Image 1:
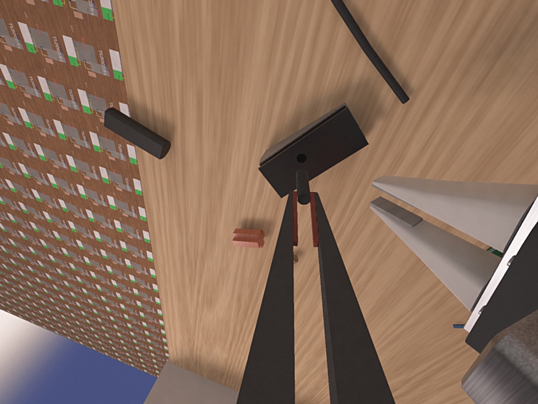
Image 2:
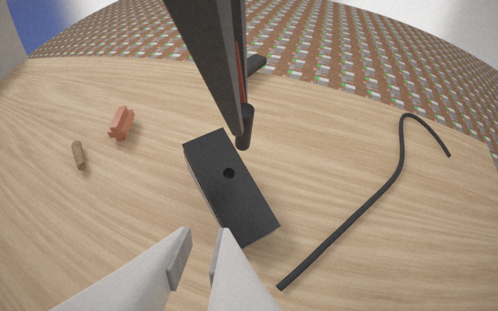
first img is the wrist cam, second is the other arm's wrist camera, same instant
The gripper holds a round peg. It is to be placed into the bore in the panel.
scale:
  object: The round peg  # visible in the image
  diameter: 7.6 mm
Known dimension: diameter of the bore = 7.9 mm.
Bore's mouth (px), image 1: (301, 158)

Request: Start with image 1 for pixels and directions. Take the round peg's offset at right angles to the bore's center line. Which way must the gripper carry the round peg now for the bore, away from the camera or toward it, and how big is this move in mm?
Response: Away from the camera, 3.7 mm.
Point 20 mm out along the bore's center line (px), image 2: (231, 161)
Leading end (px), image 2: (242, 144)
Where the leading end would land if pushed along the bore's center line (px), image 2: (234, 171)
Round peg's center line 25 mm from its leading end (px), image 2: (244, 116)

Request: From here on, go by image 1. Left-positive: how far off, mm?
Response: 1.3 mm

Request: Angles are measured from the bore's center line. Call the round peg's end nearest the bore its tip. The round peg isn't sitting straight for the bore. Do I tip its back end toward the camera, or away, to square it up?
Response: Toward
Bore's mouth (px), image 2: (228, 173)
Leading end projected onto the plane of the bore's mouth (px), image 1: (299, 154)
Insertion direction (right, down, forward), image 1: [0.06, -0.47, 0.88]
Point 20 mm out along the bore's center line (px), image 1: (302, 167)
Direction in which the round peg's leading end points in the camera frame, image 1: [0.06, -0.56, 0.83]
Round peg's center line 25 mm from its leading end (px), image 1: (303, 194)
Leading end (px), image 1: (301, 174)
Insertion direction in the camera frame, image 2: [-0.16, 0.41, 0.90]

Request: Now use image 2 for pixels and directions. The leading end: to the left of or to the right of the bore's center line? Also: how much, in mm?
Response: Right, 3.2 mm
